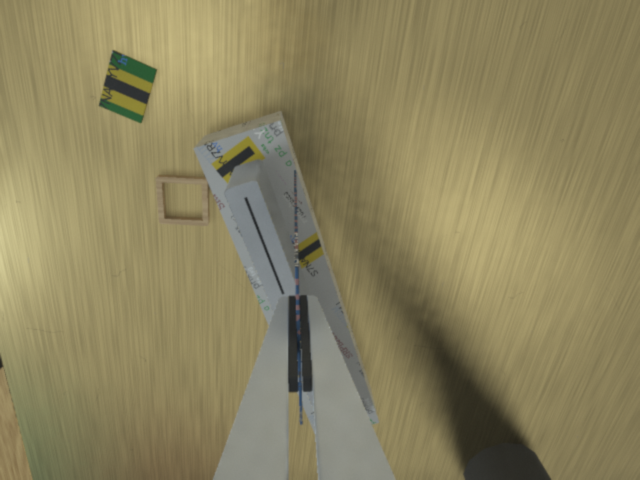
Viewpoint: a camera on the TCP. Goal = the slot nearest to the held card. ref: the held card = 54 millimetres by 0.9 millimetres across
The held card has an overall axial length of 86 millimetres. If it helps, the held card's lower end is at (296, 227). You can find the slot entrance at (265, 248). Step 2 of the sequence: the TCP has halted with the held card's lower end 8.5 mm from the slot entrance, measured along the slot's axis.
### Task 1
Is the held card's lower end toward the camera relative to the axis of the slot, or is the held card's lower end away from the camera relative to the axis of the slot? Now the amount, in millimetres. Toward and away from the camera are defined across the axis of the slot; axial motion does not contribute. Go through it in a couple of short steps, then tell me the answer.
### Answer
Leading end at (296, 227), slot at (265, 248)
Gap along the axis ≈ 8.5 mm
Pushed straight in, it lands at (296, 220)
Its miss has a component of 28.7 px toward the camera
Scale that way ≈ 1.92 px/mm
Offset = 28.7 / 1.92 = 14.9 mm
=> 14.9 mm toward

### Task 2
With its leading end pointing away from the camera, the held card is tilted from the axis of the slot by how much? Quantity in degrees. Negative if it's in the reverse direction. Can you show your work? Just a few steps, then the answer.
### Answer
If it were straight, the held card would be seen about 23° from end-on
It's seen about 24° from end-on
Its back end leans 24 - 23 = 1° away from the camera, so its leading end points toward the camera
=> -1

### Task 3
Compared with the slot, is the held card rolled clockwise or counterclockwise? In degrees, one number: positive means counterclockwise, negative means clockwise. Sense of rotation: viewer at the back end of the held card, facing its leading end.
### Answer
-16

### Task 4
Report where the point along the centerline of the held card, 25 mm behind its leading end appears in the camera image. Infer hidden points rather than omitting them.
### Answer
(297, 252)

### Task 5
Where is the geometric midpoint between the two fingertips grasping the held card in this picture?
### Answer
(297, 301)

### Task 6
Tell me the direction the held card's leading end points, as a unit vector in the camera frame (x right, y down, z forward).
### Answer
[-0.04, -0.43, 0.90]

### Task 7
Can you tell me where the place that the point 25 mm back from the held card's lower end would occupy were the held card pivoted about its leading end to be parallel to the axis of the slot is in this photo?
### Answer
(298, 252)

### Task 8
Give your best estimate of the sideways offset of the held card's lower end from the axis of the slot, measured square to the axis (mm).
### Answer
20.7
